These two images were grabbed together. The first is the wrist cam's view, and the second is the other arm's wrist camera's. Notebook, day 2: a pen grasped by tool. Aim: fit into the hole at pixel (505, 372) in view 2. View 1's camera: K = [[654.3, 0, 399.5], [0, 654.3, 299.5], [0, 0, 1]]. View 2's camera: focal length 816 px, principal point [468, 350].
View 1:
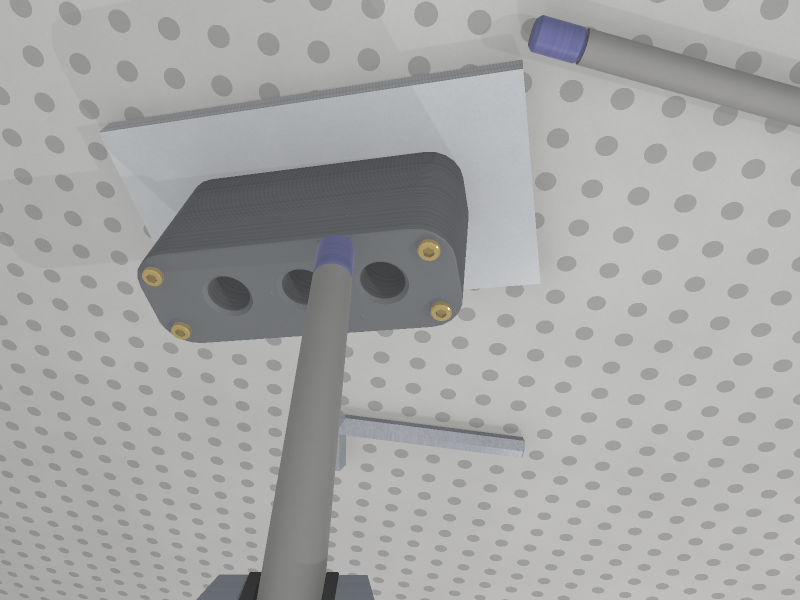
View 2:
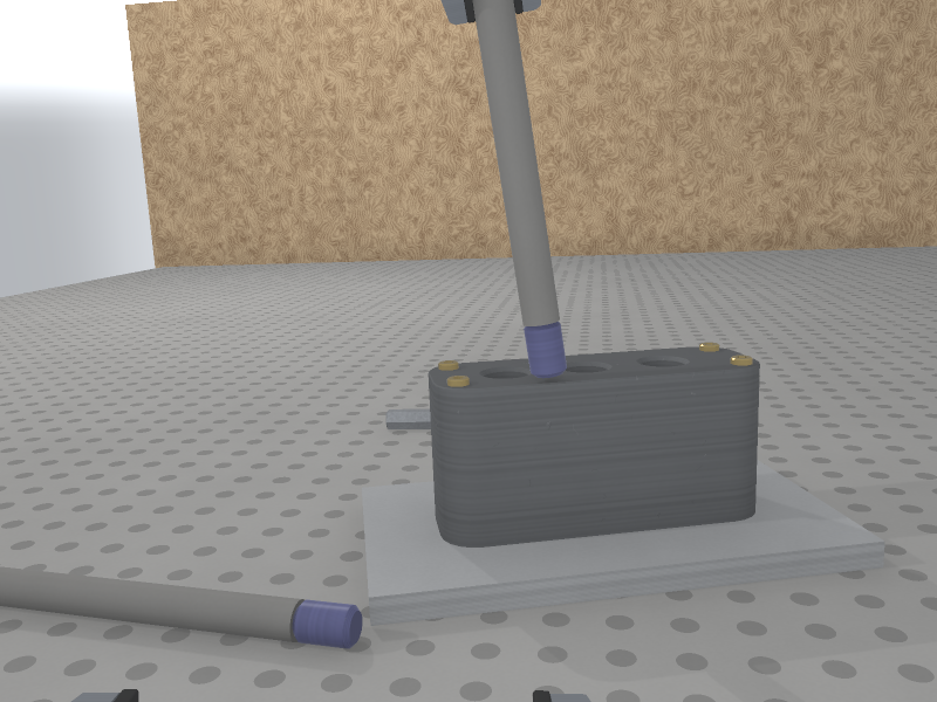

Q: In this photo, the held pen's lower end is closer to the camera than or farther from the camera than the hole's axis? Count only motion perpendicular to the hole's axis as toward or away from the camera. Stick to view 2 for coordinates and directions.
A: Closer
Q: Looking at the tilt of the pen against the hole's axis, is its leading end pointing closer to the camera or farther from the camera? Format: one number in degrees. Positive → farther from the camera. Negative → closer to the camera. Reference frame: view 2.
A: +2
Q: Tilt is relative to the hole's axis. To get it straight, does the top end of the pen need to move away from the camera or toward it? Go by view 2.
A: Away
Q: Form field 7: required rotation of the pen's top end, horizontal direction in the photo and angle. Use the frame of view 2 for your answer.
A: Right, 7°
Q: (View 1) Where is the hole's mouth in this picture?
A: [381, 283]
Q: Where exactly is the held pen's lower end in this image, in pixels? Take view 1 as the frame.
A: [336, 248]
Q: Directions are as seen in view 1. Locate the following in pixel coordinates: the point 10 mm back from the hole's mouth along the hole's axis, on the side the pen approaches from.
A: [375, 310]
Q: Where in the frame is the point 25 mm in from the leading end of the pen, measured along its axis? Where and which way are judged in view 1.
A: [327, 318]
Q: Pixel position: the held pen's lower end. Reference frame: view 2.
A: [549, 374]
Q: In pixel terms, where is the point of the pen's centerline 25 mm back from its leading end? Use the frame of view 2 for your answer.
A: [533, 265]
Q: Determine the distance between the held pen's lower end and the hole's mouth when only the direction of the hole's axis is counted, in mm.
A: 1.7
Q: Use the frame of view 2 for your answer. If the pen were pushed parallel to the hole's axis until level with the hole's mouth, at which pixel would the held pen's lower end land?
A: [549, 381]
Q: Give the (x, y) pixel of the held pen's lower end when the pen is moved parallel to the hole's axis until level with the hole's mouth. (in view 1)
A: [337, 243]
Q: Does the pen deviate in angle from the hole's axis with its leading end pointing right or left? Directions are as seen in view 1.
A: Left
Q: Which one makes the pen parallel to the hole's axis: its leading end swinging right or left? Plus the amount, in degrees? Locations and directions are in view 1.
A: 7° right
